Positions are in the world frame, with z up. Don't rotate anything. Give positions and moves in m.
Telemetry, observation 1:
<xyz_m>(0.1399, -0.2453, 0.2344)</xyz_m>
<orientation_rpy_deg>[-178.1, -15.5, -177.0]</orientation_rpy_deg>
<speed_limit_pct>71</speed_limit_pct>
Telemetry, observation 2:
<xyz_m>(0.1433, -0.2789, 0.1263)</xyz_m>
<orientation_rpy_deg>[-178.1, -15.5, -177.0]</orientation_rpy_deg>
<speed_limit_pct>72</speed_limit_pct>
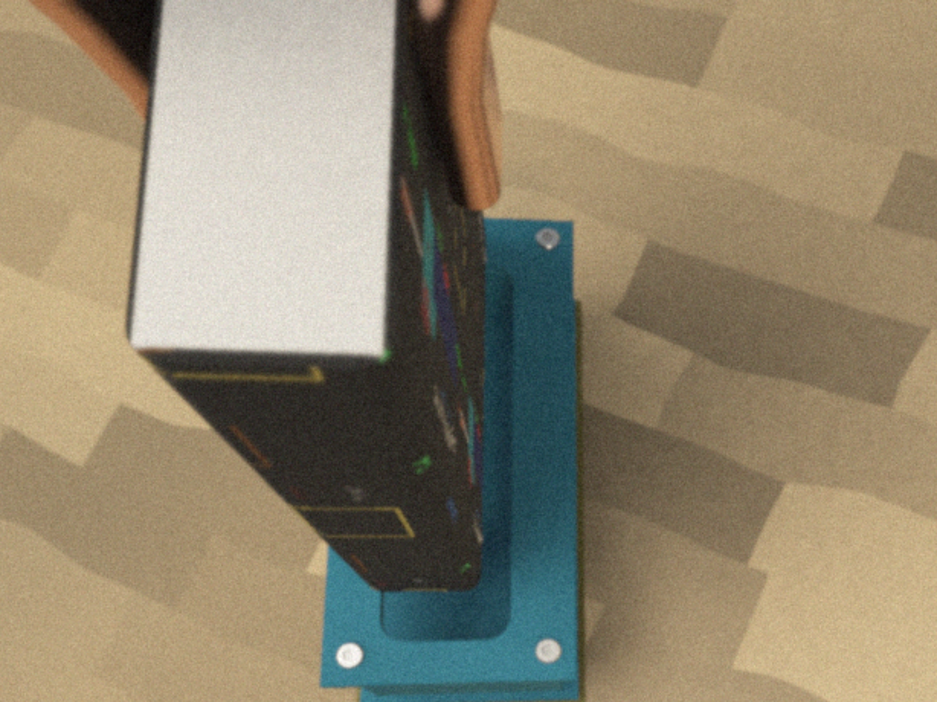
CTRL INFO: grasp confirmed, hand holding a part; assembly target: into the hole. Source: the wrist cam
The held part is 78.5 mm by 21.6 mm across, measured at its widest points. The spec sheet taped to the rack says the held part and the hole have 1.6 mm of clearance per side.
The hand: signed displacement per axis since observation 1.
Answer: (0.0034, -0.0336, -0.1081)
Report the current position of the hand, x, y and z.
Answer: (0.1433, -0.2789, 0.1263)
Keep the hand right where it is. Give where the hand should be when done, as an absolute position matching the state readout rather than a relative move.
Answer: (0.1433, -0.2789, 0.1263)
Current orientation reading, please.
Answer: [-178.1, -15.5, -177.0]
